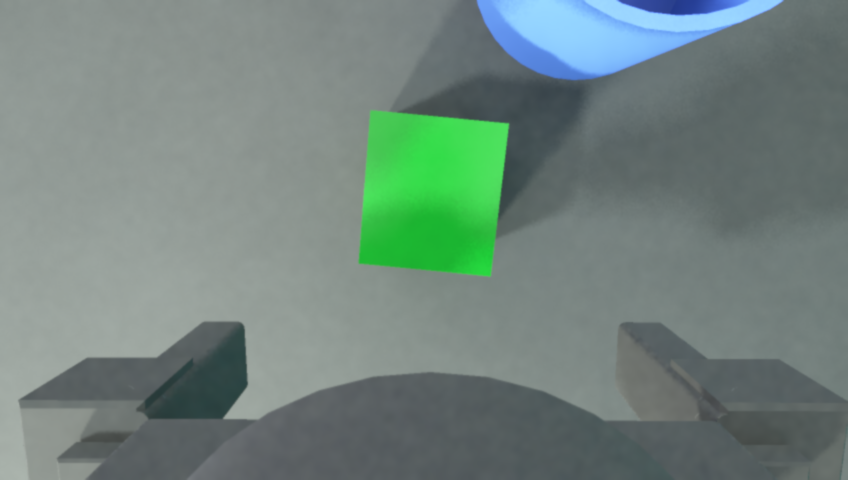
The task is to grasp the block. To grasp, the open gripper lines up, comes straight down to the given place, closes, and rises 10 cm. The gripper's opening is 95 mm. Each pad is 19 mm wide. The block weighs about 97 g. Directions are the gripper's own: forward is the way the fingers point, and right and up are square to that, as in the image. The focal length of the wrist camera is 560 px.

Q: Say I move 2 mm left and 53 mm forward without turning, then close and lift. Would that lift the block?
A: No

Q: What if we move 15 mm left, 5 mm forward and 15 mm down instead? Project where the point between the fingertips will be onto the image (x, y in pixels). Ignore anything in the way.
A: [376, 401]

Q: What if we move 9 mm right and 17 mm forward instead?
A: [461, 335]
